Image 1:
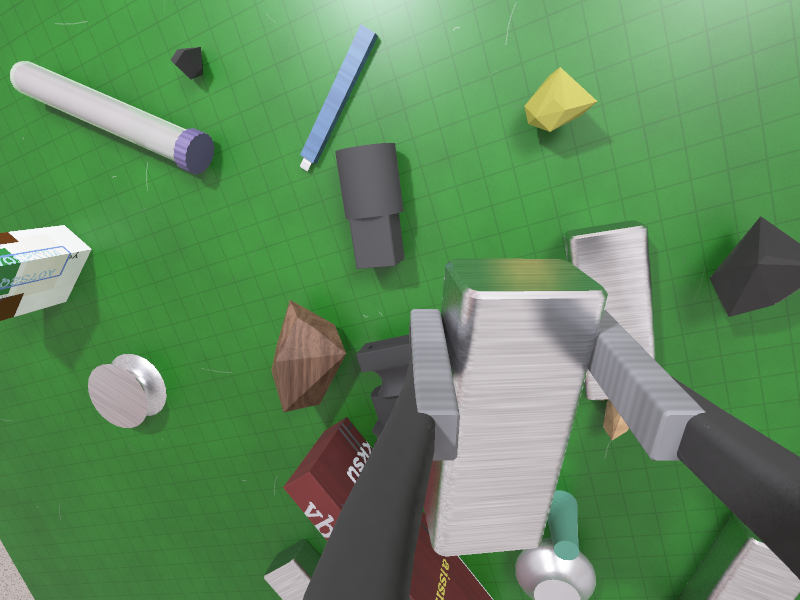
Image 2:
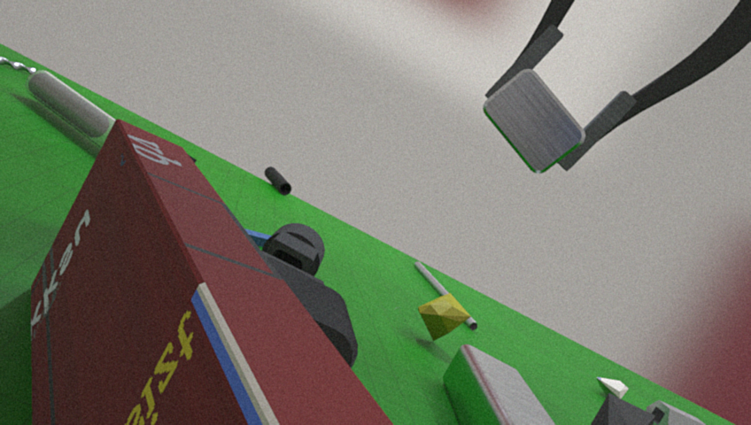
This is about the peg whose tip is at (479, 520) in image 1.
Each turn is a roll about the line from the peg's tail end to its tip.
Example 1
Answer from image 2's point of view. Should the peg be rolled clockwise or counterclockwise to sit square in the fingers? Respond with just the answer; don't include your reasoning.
counterclockwise
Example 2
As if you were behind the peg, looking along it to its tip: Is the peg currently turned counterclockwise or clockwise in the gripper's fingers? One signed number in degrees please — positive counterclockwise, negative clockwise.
7
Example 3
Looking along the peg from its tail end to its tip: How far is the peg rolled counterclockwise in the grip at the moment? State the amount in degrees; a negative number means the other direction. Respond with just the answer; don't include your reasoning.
7
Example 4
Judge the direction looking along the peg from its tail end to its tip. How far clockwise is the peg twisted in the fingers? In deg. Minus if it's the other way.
-7
